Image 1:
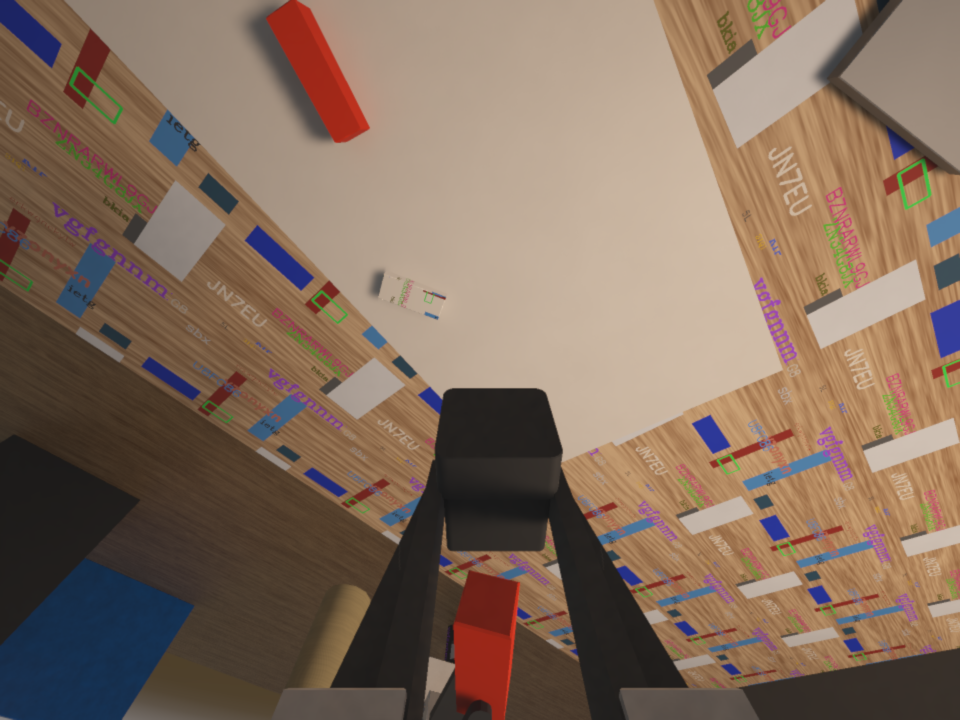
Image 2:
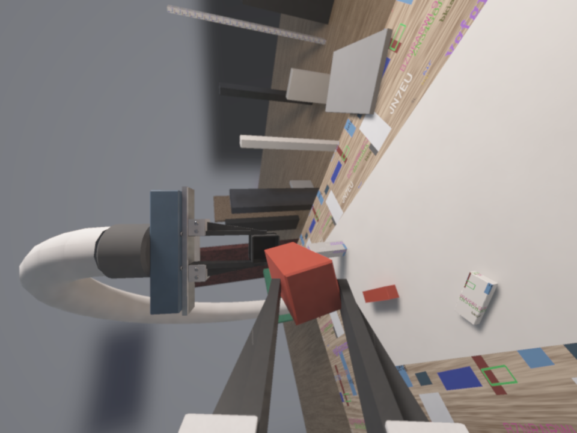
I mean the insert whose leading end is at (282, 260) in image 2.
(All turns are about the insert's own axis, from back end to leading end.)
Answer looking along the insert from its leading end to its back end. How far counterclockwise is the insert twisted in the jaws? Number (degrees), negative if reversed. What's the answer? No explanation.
-13.6

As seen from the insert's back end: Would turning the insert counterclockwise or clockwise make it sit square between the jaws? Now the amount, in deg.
Clockwise, 13.6°

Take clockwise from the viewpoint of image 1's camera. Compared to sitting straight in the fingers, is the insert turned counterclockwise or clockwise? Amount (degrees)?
Clockwise, 13.6°
